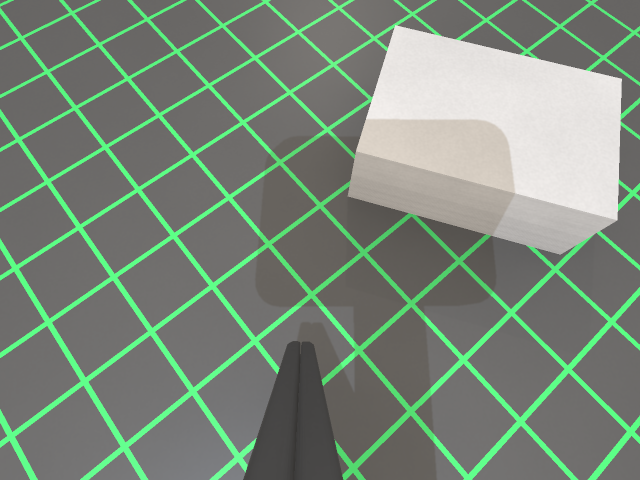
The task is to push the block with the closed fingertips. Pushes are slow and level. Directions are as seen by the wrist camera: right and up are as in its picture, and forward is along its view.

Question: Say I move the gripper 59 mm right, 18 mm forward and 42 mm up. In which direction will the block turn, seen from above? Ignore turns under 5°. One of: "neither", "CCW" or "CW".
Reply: CCW
